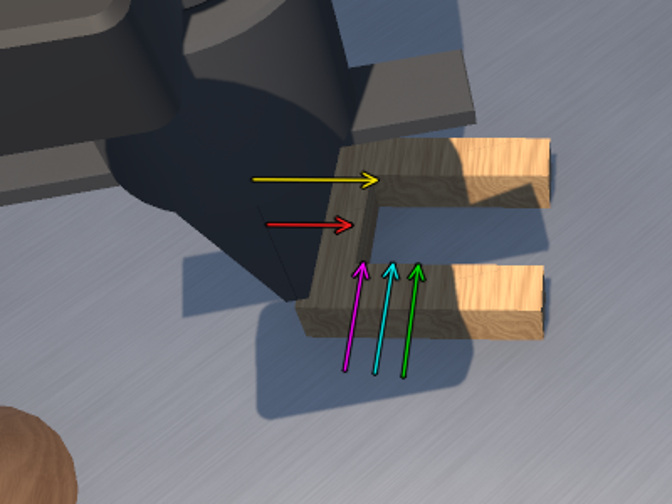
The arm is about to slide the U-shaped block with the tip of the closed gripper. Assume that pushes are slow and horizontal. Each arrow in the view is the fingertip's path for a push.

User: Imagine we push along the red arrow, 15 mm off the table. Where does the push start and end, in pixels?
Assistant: From [267, 224] to [350, 225]

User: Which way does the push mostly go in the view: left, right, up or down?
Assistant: right

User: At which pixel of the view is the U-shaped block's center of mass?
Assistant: [415, 234]

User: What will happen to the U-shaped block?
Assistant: It slides along with almost no turn.
